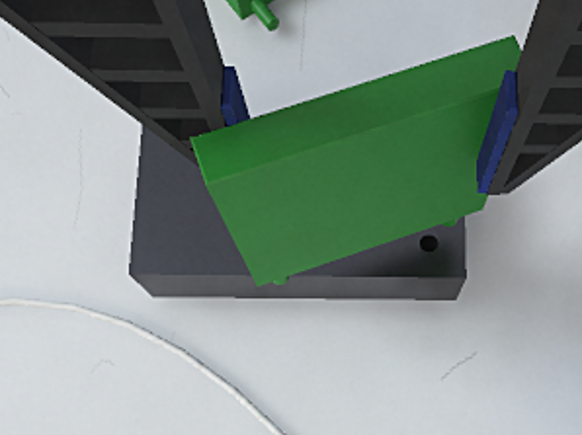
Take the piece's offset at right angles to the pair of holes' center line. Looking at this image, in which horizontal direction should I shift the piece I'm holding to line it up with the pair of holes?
To the left.
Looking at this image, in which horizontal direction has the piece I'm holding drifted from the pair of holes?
To the right.
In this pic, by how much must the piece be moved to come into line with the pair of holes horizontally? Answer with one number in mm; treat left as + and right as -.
+5.4 mm
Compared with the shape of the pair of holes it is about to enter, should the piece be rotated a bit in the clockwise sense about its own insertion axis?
Yes
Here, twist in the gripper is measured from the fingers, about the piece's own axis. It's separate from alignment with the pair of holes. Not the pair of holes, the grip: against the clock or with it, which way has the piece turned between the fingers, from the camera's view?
against
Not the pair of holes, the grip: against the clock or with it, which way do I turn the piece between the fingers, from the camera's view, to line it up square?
with
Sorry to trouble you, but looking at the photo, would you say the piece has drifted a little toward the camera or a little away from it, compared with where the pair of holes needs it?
toward
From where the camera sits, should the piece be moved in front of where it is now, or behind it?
behind
